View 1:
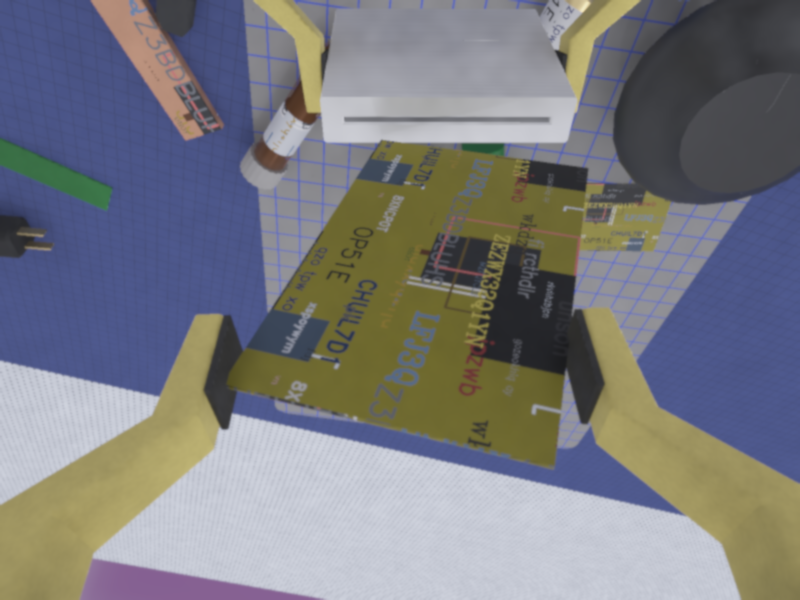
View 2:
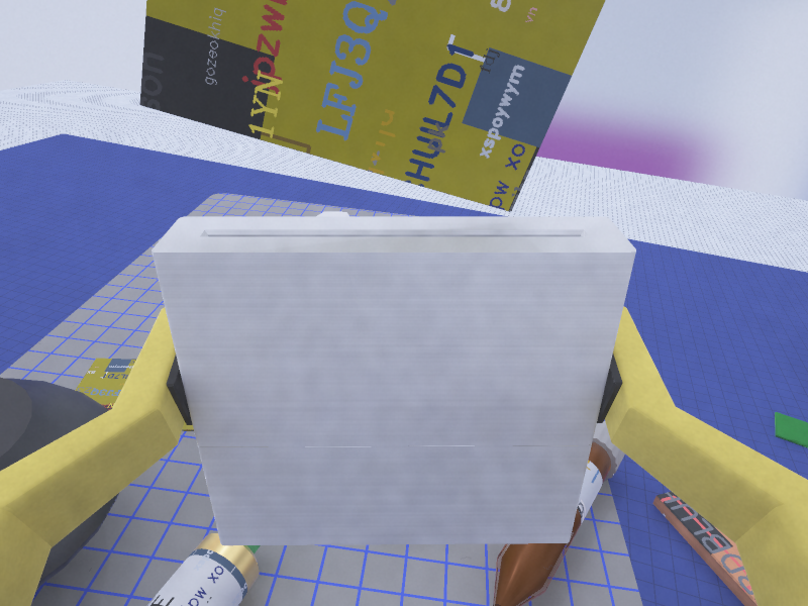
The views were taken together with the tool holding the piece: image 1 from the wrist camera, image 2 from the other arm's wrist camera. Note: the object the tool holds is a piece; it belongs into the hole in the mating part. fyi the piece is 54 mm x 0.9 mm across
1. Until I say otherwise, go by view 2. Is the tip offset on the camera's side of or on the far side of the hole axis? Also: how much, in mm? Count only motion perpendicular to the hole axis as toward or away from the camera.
far side, 4.8 mm
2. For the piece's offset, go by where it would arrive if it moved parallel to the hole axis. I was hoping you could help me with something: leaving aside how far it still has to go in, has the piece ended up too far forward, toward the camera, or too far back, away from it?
back
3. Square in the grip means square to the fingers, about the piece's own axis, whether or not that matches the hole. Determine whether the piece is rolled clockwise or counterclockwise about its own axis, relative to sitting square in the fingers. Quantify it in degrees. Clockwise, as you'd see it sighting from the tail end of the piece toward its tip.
0°
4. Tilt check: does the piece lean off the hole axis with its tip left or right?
left
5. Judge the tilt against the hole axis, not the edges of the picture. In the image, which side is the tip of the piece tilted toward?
Left
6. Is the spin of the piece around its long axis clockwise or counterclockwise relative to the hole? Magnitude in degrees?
counterclockwise, 1°
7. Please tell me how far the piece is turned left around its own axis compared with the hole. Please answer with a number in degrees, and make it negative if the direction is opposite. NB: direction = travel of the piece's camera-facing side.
-1
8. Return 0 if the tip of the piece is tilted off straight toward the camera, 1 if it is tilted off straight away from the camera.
1
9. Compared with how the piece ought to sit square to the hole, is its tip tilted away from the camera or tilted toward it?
Away from the camera
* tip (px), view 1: (480, 154)
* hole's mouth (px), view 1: (447, 120)
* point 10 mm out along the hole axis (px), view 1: (450, 140)
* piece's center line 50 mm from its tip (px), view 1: (433, 277)
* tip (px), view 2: (336, 161)
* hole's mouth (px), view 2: (395, 233)
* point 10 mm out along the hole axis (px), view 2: (394, 165)
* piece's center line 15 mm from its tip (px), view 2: (364, 53)
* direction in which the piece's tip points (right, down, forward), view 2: [-0.30, 0.80, 0.52]
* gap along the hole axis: 9.2 mm
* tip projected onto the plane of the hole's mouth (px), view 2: (340, 221)
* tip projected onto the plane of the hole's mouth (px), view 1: (477, 135)
